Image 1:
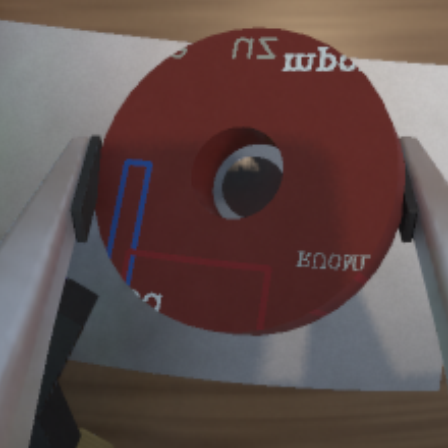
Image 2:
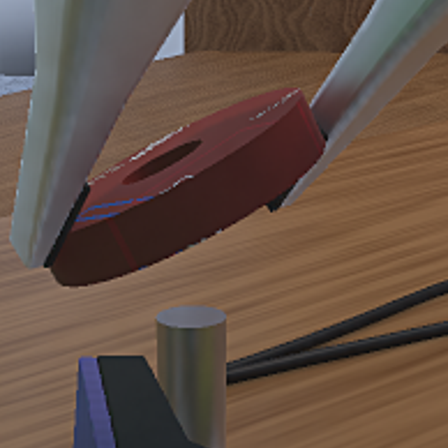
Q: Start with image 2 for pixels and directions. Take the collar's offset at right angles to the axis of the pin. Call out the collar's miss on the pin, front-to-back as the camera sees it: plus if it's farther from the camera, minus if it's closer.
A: +0.7 mm
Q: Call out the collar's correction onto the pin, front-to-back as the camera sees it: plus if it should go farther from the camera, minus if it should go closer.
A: -0.7 mm
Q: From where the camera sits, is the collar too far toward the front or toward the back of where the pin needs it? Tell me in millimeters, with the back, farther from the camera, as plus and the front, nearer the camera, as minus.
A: +0.7 mm
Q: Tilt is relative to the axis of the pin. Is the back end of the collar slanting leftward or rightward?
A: It slants leftward.
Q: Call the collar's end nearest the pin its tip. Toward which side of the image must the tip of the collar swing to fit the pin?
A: Left
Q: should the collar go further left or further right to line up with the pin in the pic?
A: further right
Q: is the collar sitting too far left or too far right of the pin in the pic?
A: too far left
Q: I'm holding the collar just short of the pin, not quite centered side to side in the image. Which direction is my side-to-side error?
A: Leftward.
